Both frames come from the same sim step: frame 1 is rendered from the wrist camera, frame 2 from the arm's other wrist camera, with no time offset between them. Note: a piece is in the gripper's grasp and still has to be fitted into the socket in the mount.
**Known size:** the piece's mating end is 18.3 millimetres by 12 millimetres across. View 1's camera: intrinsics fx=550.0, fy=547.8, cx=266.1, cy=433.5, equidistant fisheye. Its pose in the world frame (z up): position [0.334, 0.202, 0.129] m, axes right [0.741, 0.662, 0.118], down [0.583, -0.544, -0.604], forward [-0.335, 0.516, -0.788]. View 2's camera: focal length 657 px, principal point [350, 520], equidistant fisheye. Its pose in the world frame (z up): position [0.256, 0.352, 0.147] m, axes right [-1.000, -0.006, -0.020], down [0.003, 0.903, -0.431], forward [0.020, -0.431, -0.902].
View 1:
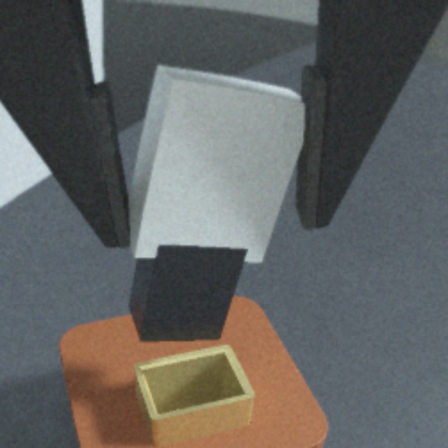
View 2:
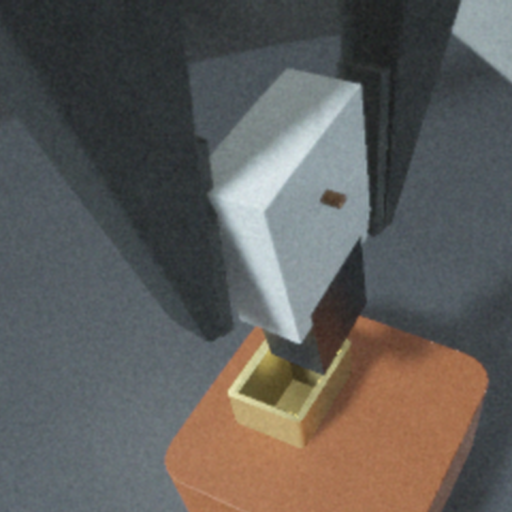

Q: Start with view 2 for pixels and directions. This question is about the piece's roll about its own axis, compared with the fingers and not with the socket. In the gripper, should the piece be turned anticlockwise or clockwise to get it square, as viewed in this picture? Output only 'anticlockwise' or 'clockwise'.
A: clockwise
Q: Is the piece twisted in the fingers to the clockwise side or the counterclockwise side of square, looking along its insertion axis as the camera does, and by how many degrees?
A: the counterclockwise side, 14 degrees
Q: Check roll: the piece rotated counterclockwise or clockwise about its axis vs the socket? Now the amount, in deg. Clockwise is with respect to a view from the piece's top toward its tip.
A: clockwise, 1°
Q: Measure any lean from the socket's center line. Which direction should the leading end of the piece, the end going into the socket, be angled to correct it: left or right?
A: left
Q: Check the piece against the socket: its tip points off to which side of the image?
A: Right
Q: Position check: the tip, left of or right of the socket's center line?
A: right
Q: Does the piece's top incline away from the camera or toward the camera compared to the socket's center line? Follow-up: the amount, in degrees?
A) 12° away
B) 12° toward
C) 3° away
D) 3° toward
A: B
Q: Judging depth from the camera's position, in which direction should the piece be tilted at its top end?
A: Away from the camera's position
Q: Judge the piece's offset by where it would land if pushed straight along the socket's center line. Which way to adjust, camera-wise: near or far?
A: Far.
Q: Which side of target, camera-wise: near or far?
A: Near.
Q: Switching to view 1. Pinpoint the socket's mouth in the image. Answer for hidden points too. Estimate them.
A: [193, 379]
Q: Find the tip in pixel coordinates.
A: [173, 325]
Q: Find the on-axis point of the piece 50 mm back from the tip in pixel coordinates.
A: [230, 105]
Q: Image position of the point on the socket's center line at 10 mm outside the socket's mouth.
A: [193, 348]
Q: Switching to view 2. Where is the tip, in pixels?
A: [319, 330]
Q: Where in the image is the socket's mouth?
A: [290, 366]
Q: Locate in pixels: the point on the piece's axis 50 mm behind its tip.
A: [280, 153]
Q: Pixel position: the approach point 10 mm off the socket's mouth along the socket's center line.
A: [285, 336]
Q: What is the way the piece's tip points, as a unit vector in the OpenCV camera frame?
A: [0.07, 0.23, 0.97]
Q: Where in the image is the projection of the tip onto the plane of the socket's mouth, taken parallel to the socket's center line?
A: [323, 367]
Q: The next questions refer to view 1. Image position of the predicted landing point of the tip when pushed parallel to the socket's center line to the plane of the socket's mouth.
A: [173, 363]
